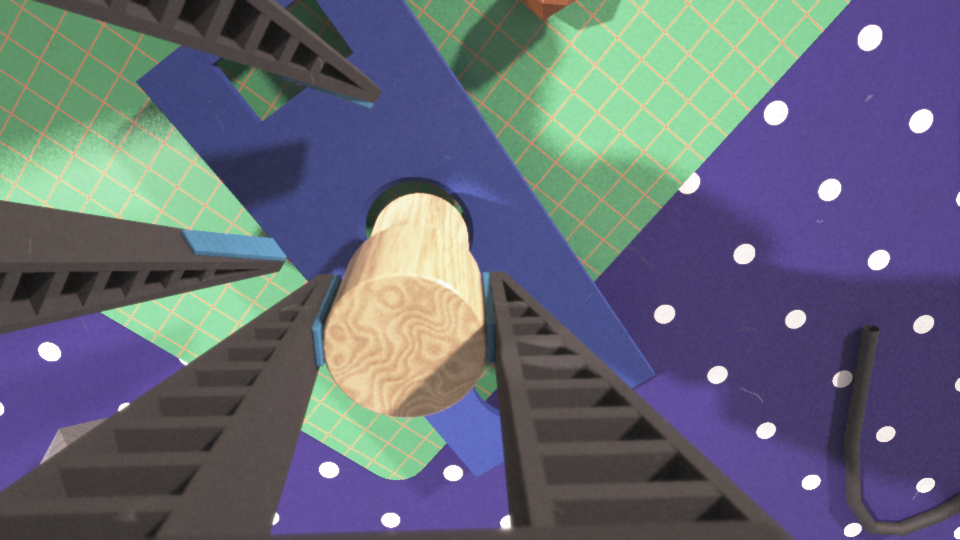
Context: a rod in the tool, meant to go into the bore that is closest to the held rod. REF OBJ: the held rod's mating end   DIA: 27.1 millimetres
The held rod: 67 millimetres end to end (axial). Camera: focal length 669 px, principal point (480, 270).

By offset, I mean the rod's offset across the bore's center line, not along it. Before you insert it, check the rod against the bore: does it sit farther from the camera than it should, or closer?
Closer
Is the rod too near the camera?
Yes
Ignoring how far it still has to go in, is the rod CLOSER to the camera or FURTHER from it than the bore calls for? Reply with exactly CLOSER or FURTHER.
CLOSER
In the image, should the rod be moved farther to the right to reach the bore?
No
